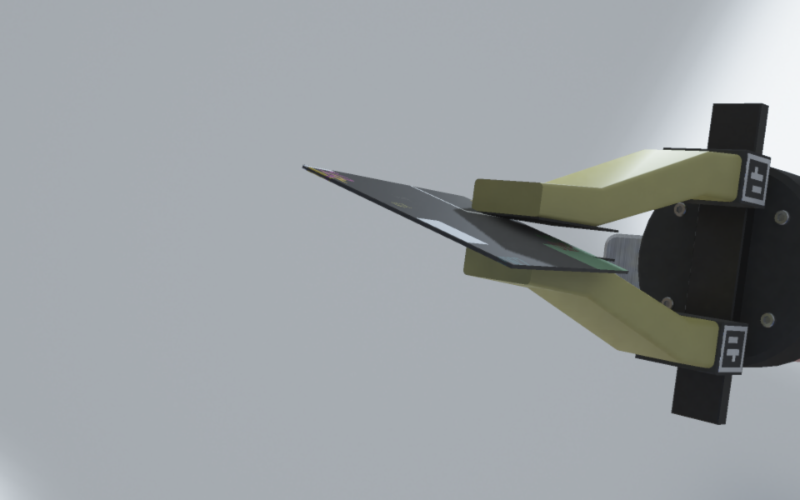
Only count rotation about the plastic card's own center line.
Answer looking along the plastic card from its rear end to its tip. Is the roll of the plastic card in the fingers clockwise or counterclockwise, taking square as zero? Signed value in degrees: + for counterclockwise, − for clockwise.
17
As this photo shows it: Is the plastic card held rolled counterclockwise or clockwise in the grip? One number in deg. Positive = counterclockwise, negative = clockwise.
-17
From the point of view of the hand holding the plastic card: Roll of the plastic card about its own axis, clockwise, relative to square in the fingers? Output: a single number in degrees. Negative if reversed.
-17
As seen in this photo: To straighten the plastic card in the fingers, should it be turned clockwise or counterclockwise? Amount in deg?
Counterclockwise, 17°
